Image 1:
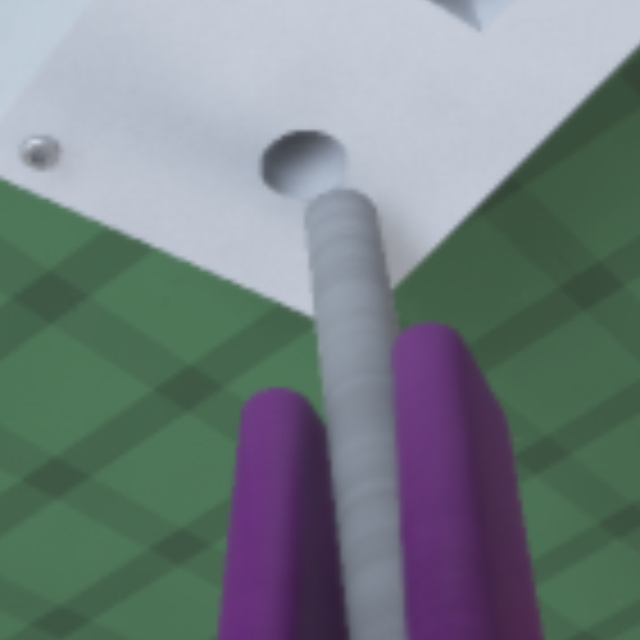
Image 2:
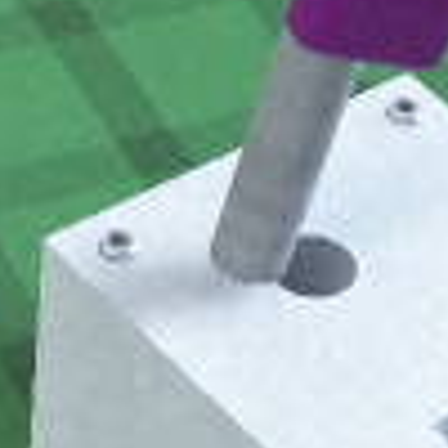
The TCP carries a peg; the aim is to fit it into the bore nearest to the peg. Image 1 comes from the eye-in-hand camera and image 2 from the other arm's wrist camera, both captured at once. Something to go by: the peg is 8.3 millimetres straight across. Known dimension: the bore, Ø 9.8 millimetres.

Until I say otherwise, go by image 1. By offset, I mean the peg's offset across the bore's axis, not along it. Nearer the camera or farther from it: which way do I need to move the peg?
Nearer the camera.

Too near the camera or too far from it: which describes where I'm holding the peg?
Too far from it.

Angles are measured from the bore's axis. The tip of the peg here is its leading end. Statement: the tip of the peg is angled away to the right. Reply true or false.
true

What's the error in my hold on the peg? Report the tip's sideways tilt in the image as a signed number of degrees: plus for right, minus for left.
2°

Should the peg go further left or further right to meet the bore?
left

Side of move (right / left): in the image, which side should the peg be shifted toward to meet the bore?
Left

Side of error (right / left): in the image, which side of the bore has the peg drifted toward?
Right

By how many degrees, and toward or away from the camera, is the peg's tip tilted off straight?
9 degrees, away from the camera.

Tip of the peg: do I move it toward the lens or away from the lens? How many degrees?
Toward the lens, 9°

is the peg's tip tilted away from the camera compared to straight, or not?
yes
